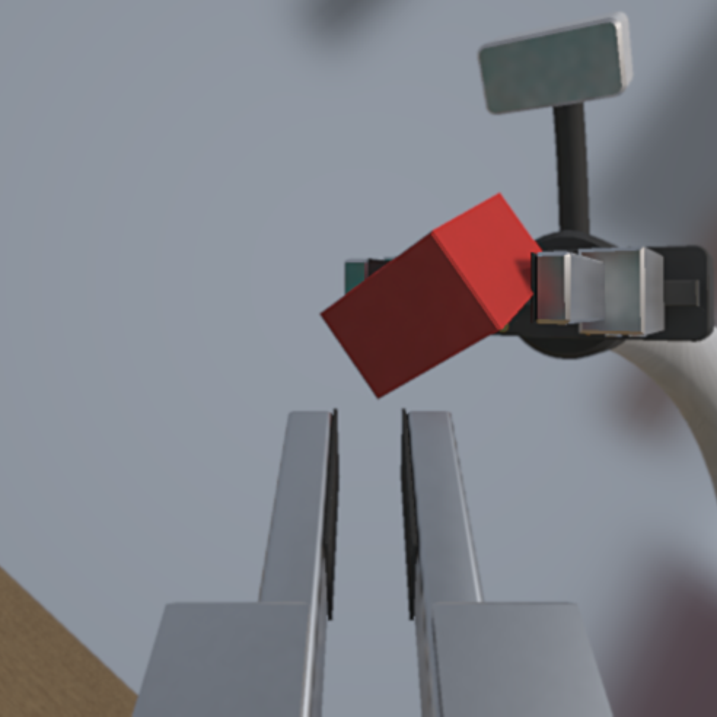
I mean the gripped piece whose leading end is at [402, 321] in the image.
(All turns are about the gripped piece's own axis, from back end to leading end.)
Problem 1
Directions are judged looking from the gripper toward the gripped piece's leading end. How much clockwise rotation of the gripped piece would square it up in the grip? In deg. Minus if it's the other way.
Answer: -30
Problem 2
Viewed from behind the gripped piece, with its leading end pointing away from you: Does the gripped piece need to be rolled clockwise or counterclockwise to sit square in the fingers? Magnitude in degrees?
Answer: Counterclockwise, 30°
